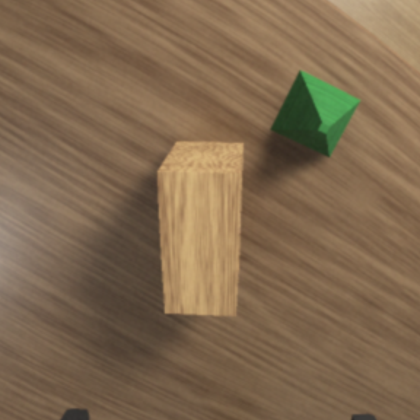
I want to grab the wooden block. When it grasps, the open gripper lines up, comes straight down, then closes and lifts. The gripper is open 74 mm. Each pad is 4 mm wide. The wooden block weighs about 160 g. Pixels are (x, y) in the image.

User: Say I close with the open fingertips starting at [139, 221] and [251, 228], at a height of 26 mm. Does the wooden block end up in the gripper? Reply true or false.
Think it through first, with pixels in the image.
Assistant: Way in: clear.
The fingers overlap it by 41 mm from their tips.
Width at the pads: 44 mm
Once gripped, the pads press on it head-on.
Weight: about 160 g
Center of mass: [204, 225], 4 mm horizontally from the middle of where it's gripped
The pads can hold that.
Answer: true
